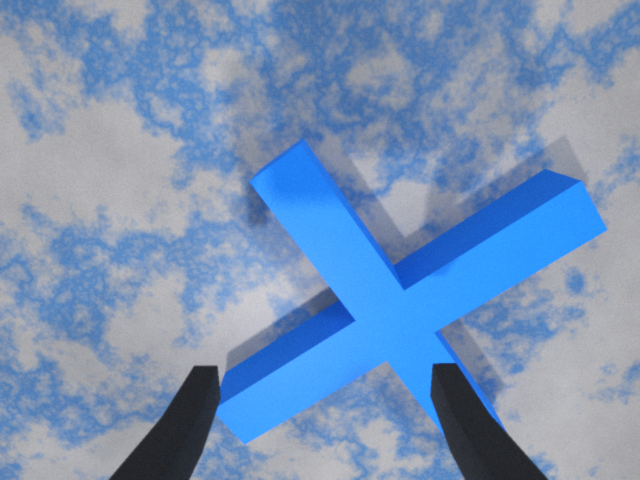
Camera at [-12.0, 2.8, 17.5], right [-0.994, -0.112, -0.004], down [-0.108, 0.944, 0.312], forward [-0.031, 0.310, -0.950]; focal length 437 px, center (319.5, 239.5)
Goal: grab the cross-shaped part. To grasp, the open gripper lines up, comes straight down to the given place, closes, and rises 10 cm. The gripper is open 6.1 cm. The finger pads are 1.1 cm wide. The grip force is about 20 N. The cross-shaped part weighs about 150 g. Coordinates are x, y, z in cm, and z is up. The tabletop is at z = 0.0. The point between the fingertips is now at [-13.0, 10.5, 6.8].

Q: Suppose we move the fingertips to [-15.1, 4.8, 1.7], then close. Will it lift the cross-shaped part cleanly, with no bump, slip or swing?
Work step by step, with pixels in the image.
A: Open fingertips: [315, 165] and [485, 162]
Their height above the table: 1.7 cm
Way in: a finger hits the cross-shaped part at [314, 184].
Answer: No

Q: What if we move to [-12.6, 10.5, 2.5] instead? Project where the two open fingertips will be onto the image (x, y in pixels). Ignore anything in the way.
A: [233, 311] and [393, 310]

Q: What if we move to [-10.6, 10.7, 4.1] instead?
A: [168, 330] and [344, 328]
